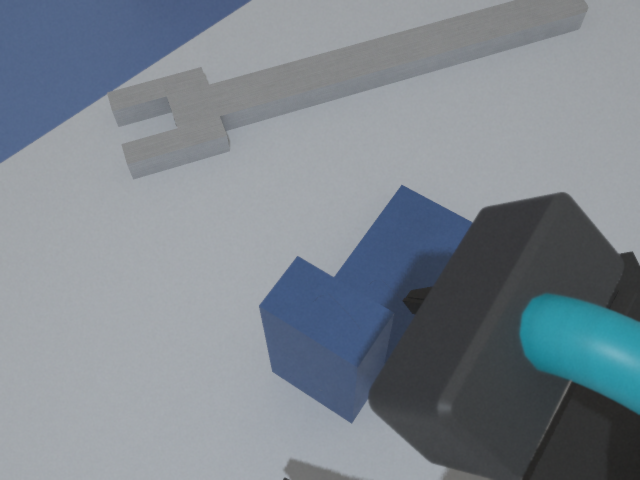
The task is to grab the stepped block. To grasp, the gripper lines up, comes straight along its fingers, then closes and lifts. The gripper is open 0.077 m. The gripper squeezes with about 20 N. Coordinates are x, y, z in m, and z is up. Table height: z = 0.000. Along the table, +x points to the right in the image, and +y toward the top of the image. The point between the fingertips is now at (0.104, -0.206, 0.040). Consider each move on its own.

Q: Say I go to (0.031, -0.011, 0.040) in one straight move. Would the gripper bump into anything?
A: Yes.

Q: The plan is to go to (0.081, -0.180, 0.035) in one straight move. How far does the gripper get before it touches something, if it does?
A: All the way

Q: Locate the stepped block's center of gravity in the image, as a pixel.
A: (351, 318)

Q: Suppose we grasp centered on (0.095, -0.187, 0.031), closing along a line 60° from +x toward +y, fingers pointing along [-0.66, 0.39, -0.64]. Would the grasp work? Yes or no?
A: Yes

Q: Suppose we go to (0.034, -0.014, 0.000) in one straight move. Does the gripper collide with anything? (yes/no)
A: yes

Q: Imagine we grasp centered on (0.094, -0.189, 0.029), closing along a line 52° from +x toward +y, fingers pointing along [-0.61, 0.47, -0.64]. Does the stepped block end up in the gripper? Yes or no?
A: Yes

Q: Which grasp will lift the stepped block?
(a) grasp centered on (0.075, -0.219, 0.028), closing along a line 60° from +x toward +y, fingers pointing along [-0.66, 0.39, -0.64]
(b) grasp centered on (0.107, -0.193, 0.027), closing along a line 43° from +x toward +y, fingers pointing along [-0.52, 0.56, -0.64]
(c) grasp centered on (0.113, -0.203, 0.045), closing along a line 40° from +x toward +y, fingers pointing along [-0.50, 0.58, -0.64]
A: (b)

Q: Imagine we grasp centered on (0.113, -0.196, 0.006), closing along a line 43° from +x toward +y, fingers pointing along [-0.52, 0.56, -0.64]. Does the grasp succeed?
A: No.

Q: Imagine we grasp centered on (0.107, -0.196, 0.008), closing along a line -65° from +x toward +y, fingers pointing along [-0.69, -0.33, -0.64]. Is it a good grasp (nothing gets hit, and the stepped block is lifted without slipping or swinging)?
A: No

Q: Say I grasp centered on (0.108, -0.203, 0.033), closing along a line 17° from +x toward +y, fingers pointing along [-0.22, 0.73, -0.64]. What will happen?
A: A finger catches its edge, and pushes it aside.
